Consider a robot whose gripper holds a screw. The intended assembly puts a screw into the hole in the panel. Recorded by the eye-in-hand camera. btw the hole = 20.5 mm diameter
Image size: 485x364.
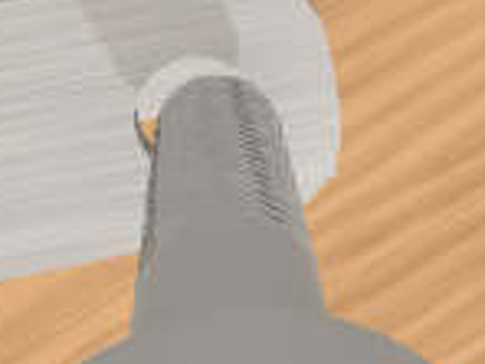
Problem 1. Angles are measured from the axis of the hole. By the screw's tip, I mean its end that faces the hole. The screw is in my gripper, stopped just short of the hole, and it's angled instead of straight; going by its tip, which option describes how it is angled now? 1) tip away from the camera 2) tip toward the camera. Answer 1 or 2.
1
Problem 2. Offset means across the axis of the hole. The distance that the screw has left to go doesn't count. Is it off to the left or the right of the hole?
right
